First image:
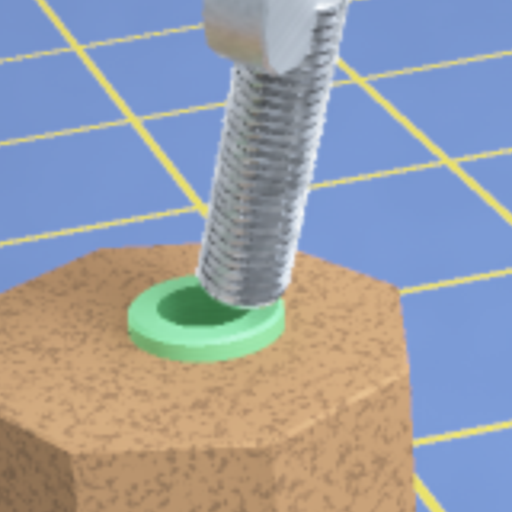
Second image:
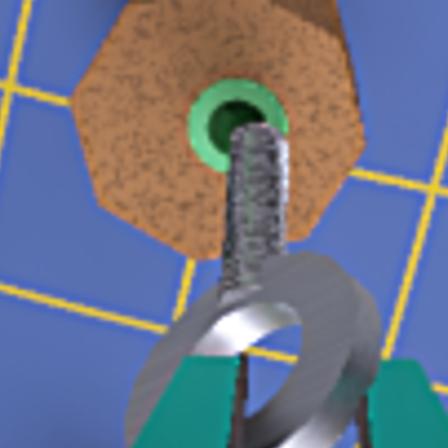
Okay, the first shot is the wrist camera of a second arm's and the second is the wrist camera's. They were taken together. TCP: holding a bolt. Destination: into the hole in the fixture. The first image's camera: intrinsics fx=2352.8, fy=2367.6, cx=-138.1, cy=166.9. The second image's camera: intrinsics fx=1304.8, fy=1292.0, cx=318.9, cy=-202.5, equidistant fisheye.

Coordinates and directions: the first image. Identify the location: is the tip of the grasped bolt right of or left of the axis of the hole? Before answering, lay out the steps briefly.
Leading end at (242, 279), hole at (204, 305)
Gap along the axis ≈ 2.3 mm
Pushed straight in, it lands at (243, 302)
Its miss has a component of 39.1 px right
Scale that way ≈ 11.65 px/mm
Offset = 39.1 / 11.65 = 3.4 mm
Answer: Right
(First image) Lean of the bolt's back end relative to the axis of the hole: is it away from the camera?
No
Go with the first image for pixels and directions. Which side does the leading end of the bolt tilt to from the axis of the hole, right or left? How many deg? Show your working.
Leading end at (242, 279)
20 mm back along its center line: (277, 101)
If it were straight, that would be at (226, 60)
The difference has a component of 46.5 px right
At about 12.38 px/mm, that's 46.5 / 12.38 = 3.8 mm
Its back end leans asin(3.8 / 20) = 11° that way, so its leading end points left
Answer: 11 deg left
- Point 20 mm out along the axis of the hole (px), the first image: (187, 89)
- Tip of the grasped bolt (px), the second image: (258, 144)
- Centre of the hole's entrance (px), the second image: (237, 128)
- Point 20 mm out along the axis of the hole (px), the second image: (228, 170)
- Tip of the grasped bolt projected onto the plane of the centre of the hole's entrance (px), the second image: (259, 140)
